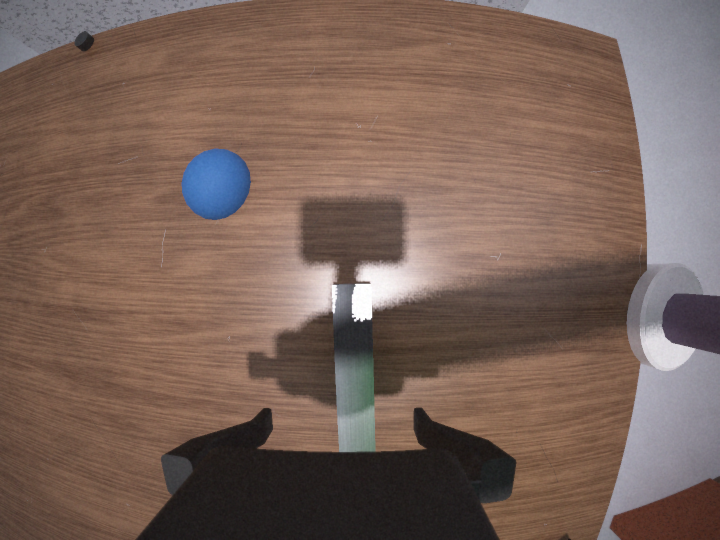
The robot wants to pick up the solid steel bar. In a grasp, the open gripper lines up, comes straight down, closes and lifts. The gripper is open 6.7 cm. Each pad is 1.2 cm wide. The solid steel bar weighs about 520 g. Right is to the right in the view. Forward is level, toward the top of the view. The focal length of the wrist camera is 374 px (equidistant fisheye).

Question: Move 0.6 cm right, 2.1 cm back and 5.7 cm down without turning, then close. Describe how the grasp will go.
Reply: The fingers miss it, and close on air.

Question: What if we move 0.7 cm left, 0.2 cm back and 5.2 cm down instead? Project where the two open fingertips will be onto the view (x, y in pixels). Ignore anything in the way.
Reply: [280, 389] and [390, 389]

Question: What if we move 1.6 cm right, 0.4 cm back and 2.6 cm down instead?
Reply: [312, 410] and [436, 407]
